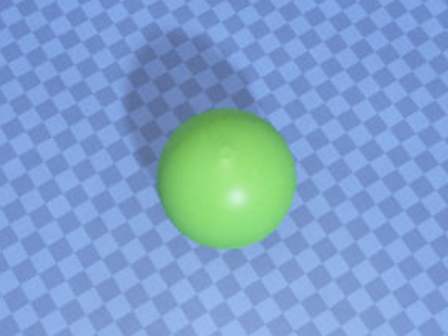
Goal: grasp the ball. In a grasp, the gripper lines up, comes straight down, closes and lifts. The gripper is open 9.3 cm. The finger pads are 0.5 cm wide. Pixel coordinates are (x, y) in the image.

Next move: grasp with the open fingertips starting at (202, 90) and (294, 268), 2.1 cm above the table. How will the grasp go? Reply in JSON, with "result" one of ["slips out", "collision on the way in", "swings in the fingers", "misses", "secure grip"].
{"result": "secure grip"}
